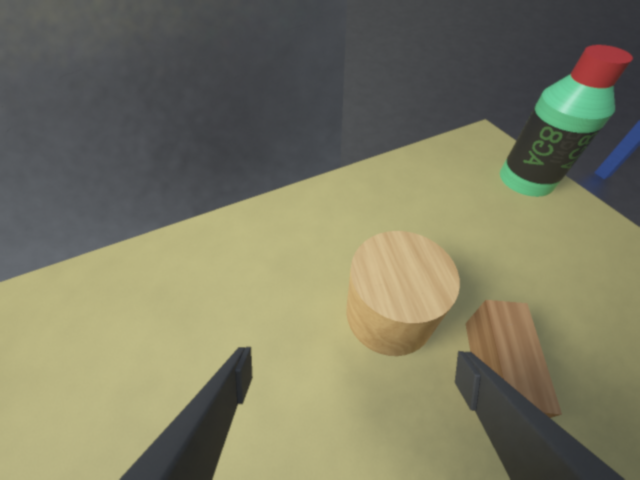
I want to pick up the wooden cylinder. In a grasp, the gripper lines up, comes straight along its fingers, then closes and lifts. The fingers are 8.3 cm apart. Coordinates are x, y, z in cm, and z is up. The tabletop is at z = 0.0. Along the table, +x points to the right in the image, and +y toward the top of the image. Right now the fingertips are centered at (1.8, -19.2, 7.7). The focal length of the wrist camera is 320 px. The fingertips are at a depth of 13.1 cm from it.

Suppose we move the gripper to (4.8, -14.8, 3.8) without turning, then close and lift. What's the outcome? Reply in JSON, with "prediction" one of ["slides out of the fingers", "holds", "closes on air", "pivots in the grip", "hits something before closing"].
{"prediction": "holds"}
